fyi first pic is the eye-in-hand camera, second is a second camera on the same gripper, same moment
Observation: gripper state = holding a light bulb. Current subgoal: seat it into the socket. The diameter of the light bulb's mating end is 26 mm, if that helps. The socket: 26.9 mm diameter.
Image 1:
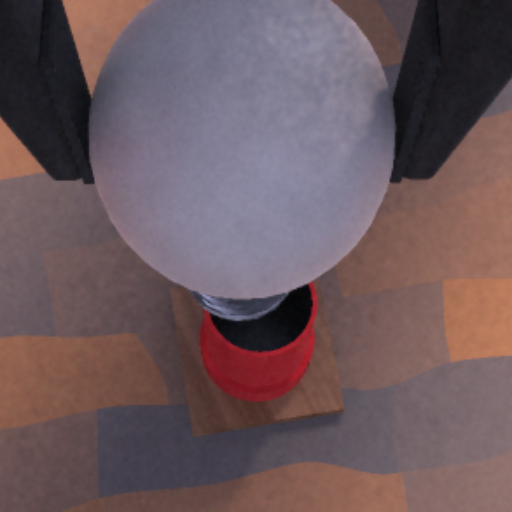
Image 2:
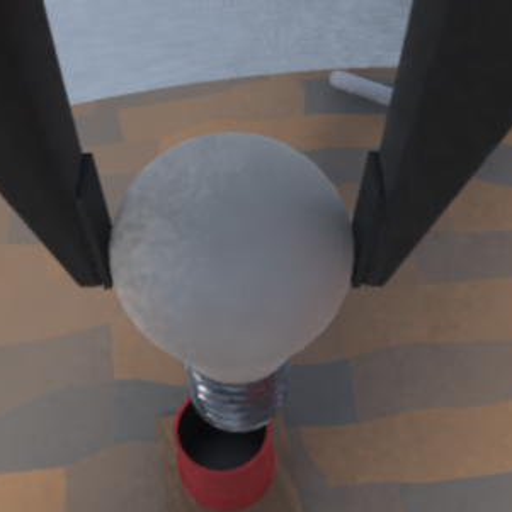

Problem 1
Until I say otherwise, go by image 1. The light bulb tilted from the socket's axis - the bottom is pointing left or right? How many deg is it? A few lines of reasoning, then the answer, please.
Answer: Bottom at (238, 268)
50 mm back along its center line: (241, 161)
If it were straight, that would be at (240, 138)
The difference has a component of 2.3 px right
At about 6.1 px/mm, that's 2.3 / 6.1 = 0.4 mm
Its upper end leans asin(0.4 / 50) = 0° that way
=> 0°
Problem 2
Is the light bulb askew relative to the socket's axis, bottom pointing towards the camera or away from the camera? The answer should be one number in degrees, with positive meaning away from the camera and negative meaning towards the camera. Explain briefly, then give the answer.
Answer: Bottom at (238, 268)
50 mm back along its center line: (241, 161)
If it were straight, that would be at (240, 138)
The difference has a component of 23.0 px towards the camera
At about 5.48 px/mm, that's 23.0 / 5.48 = 4.2 mm
Its upper end leans asin(4.2 / 50) = 5° that way, so its bottom points away from the camera
=> 5
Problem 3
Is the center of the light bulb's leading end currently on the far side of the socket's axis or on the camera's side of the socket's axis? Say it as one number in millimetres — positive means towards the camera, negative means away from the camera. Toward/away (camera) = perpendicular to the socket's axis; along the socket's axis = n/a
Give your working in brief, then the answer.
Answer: Image 1: bottom at (238, 268), socket at (260, 302)
Image 2: bottom at (239, 391), socket at (221, 428)
Let g be the gap along the axis, d the offset away from image 1's camera, and s the offset to the right in image 1
s ≈ -5.8 mm
In image 1 it looks 7.1 mm out along the axis: 0.38 g + 0.92 d + 0.03 s = 7.1
In image 2 it looks 9.3 mm out along the axis: 0.37 g - 0.91 d + 0.17 s = 9.3
Solving: g = 23.4 mm, d = -1.8 mm
=> 1.8
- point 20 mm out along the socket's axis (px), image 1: (263, 268)
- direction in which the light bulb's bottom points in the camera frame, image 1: [-0.02, 0.14, 0.99]
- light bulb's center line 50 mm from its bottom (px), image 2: (232, 269)
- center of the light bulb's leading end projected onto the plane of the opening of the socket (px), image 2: (241, 424)
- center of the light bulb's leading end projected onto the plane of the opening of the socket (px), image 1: (237, 306)
